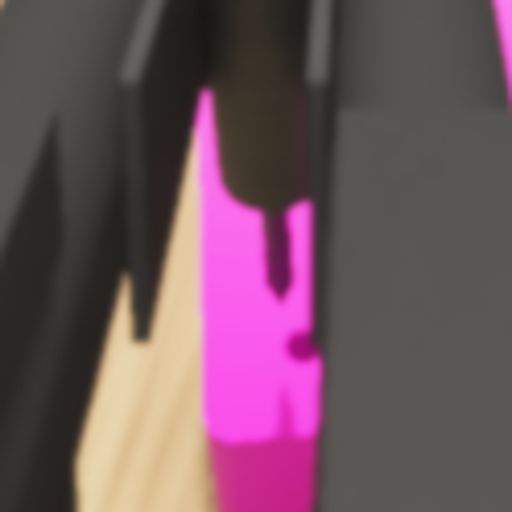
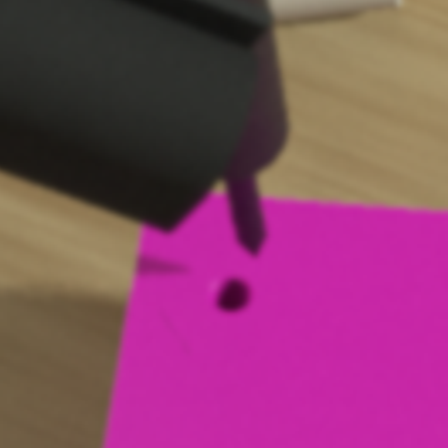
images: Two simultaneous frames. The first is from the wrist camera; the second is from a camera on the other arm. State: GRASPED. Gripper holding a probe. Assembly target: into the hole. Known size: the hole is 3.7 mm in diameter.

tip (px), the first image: (281, 303)
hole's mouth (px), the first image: (303, 346)
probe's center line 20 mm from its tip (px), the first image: (274, 197)
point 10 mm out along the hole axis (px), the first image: (300, 297)
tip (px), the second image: (255, 256)
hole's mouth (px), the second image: (230, 294)
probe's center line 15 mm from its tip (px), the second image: (240, 183)
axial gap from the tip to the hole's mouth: 0.5 cm
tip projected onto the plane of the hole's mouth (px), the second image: (259, 277)
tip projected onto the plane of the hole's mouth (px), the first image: (283, 325)
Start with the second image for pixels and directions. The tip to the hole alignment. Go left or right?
left
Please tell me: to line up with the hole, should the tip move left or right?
left
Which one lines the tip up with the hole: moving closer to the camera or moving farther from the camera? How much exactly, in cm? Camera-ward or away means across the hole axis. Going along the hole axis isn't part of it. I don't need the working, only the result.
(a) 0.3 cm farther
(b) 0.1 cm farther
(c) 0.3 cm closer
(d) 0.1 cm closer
d
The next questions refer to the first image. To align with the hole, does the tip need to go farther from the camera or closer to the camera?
closer
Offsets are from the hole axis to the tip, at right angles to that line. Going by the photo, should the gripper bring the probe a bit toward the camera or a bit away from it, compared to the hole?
A bit toward the camera, 3 mm.
